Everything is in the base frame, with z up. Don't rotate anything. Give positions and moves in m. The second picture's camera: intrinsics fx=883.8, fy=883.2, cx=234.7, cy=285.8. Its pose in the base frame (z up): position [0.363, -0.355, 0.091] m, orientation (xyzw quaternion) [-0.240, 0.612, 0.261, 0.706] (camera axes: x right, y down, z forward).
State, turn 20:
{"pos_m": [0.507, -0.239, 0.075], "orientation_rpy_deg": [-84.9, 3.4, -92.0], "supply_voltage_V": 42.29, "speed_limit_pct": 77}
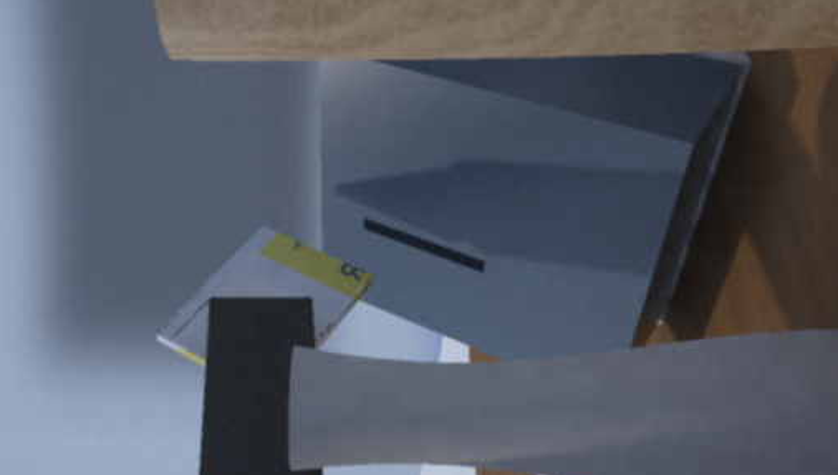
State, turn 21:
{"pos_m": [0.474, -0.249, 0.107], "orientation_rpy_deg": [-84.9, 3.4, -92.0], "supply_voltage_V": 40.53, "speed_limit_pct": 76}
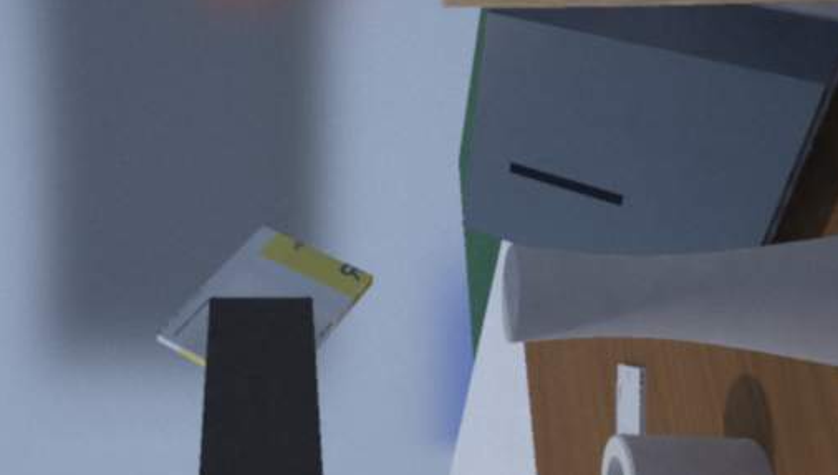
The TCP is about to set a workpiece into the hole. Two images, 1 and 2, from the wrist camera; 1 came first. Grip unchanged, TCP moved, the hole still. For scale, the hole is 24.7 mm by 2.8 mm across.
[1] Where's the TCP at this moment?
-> [0.474, -0.249, 0.107]
